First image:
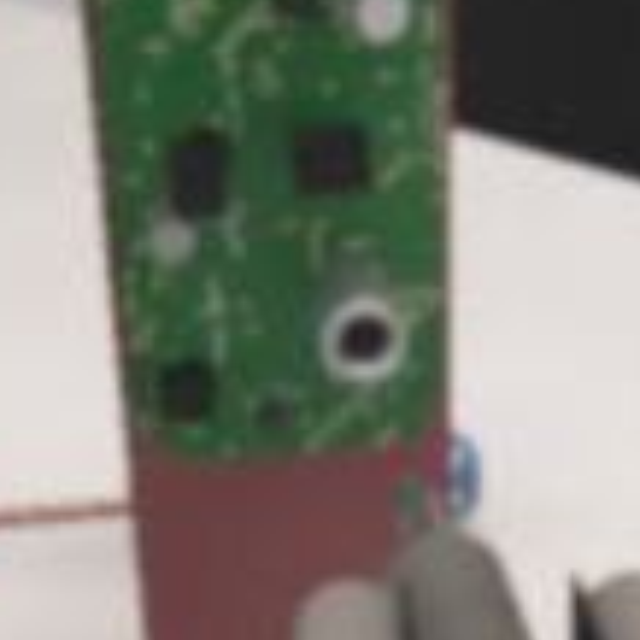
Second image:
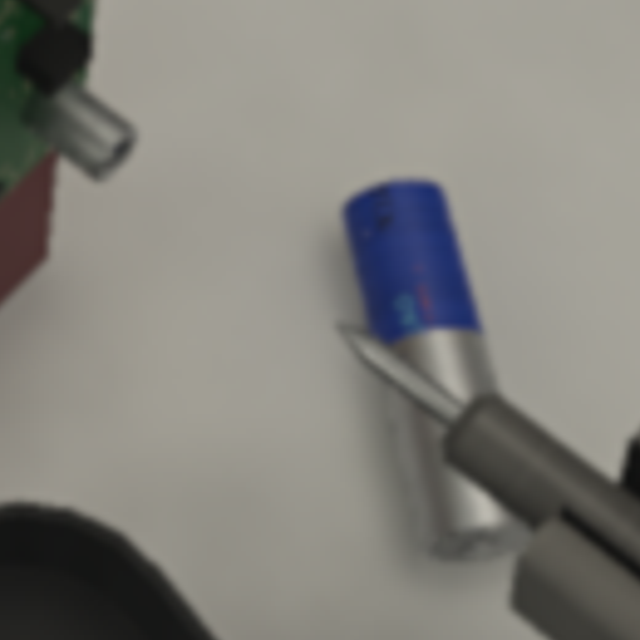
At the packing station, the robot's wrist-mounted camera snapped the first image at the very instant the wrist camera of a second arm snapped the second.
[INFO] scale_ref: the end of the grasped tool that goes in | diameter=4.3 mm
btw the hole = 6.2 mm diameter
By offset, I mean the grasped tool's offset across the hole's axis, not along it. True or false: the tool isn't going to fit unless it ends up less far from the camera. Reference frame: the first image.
False
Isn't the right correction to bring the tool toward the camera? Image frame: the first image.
No
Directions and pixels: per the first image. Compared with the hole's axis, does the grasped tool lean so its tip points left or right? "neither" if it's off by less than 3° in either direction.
neither
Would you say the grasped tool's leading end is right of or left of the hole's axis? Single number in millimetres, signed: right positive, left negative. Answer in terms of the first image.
0
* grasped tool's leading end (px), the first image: [405, 476]
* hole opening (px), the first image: [365, 343]
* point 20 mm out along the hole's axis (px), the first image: [388, 412]
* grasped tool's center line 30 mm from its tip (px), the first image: [454, 624]
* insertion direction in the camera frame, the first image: [-0.10, -0.51, 0.85]
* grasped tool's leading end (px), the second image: [335, 322]
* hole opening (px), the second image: [118, 157]
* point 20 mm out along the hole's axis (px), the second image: [218, 234]
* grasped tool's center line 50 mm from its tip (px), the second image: [631, 551]
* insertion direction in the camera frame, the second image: [-0.73, -0.57, 0.38]
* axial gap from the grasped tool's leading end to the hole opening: 42 mm
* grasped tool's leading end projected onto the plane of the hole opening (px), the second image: [114, 152]
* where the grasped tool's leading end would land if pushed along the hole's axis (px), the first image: [354, 320]
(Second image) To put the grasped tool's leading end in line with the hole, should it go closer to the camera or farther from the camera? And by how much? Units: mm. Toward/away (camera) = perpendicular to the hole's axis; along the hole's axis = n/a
farther, 3 mm
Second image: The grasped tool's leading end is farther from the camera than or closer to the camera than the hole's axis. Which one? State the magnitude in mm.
closer, 3 mm
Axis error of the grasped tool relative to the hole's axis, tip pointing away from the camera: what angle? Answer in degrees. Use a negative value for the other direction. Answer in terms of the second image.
0
